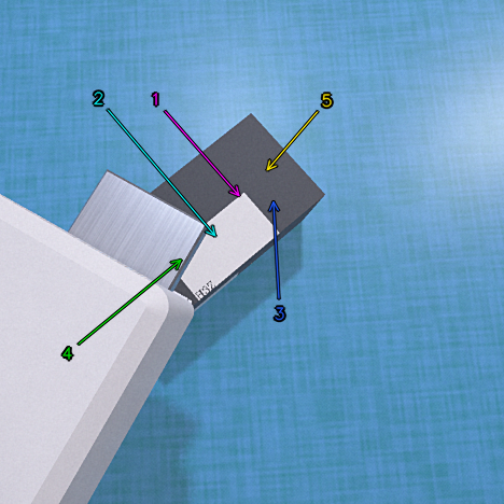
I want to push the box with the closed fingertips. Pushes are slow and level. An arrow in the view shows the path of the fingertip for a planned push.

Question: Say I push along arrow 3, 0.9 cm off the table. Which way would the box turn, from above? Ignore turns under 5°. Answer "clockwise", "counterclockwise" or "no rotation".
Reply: counterclockwise
